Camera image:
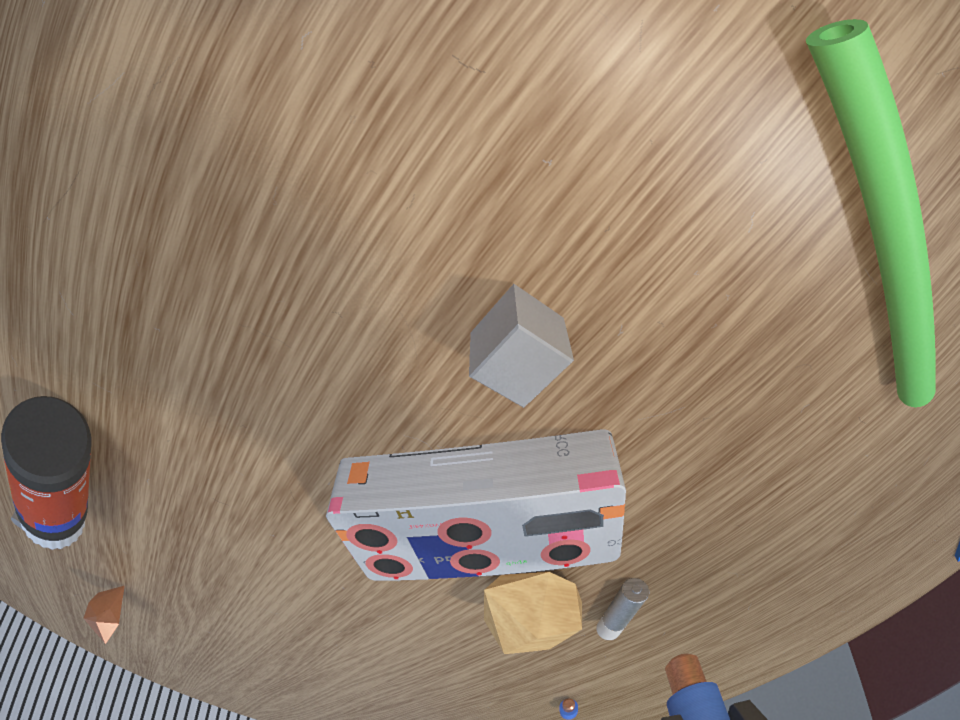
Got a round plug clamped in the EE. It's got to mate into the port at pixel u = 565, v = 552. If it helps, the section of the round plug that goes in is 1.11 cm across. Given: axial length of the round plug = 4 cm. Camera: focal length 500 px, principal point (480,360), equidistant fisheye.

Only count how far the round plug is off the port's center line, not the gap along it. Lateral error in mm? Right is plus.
32 mm
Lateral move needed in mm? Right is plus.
-32 mm
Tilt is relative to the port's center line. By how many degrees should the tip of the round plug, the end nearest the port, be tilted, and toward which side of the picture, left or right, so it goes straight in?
5° to the right
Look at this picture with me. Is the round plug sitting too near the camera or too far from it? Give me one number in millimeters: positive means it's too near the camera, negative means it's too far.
-12 mm
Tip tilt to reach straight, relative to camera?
12° toward the camera.
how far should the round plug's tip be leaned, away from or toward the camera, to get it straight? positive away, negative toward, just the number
-12°
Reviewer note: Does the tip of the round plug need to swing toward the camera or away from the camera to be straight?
The tip needs to swing 12° toward the camera.
